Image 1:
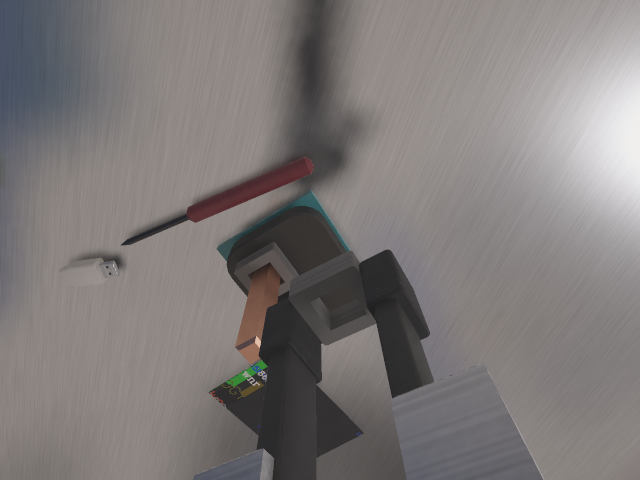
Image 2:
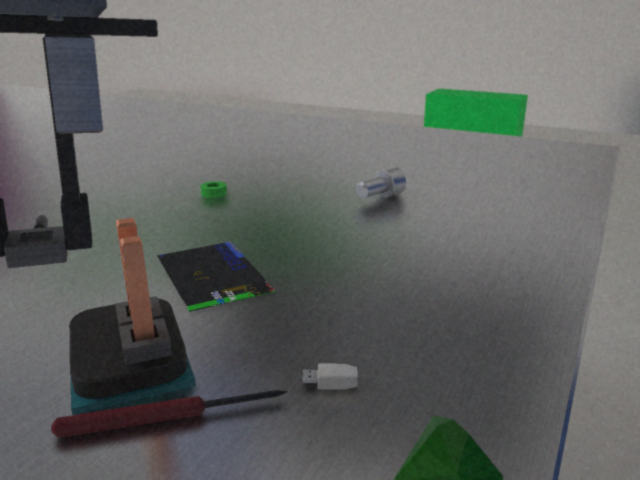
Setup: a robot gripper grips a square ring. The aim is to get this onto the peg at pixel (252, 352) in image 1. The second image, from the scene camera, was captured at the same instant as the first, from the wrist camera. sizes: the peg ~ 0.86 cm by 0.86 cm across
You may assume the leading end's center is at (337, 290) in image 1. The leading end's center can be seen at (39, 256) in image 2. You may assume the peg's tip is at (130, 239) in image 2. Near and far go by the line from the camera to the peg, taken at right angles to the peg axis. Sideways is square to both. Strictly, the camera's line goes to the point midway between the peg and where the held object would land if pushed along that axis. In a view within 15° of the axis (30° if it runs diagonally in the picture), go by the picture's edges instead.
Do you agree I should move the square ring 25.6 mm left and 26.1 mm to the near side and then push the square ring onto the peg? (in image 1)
No. That move goes the wrong way. Tilt the square ring's back end 4 degrees to the near side, pivoting on its leading end. Move the square ring 25.6 mm left and 26.1 mm to the far side. Then slide it straight on.
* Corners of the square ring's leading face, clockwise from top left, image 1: (289, 280), (351, 248), (383, 300), (324, 327)
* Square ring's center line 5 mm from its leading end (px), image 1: (338, 300)
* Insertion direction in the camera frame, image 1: [-0.03, -0.42, 0.91]
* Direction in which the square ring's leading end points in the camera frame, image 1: [-0.01, -0.47, 0.88]
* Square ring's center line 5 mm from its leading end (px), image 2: (37, 244)
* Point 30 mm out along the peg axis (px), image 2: (121, 173)
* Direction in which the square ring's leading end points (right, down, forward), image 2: [-0.03, 0.94, 0.34]
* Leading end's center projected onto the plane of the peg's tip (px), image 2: (39, 258)
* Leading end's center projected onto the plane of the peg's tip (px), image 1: (336, 288)
